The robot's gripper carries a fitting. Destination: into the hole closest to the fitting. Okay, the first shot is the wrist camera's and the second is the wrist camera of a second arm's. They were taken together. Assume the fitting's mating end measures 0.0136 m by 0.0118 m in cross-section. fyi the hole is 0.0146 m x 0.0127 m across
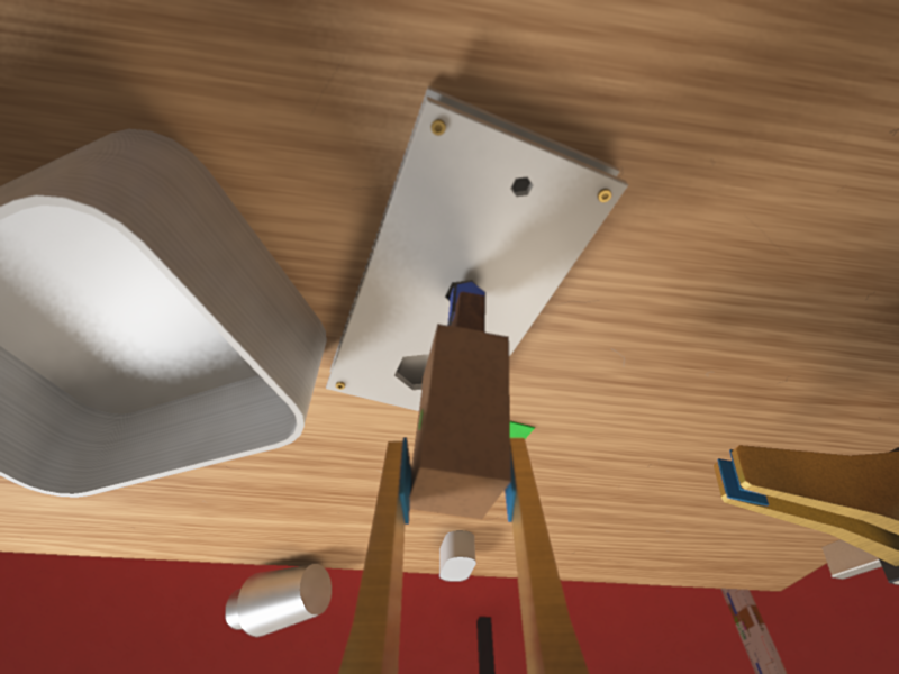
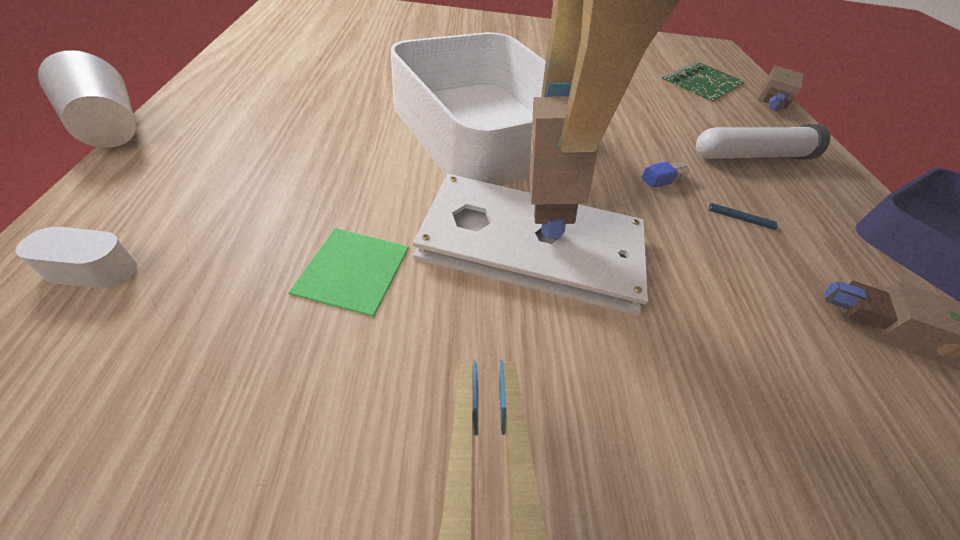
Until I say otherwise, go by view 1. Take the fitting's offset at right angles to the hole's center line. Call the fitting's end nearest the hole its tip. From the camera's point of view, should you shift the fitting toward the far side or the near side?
The far side
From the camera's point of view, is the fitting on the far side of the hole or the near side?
The near side
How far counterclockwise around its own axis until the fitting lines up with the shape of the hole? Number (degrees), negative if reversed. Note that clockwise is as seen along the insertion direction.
-11.1
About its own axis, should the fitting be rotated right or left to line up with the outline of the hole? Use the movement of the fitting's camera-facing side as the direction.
Right
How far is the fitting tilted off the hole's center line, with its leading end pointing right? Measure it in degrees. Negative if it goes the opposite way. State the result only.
5.5
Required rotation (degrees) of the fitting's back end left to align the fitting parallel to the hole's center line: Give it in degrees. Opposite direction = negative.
-5.5
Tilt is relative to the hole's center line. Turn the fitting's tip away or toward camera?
away
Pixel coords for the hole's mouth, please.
[464, 294]
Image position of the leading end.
[467, 294]
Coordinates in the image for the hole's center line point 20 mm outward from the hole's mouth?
[466, 330]
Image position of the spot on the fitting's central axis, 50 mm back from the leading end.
[459, 415]
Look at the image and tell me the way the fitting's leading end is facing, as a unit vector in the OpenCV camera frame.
[0.08, -0.76, 0.64]
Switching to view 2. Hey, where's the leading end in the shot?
[552, 232]
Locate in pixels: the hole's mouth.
[546, 235]
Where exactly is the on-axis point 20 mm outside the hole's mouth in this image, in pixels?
[555, 209]
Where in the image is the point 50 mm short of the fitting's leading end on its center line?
[561, 154]
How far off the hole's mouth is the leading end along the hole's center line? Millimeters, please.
3.3 mm
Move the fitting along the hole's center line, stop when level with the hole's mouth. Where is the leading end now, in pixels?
[551, 236]
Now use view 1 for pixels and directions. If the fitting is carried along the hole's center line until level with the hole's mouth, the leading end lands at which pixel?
[467, 289]
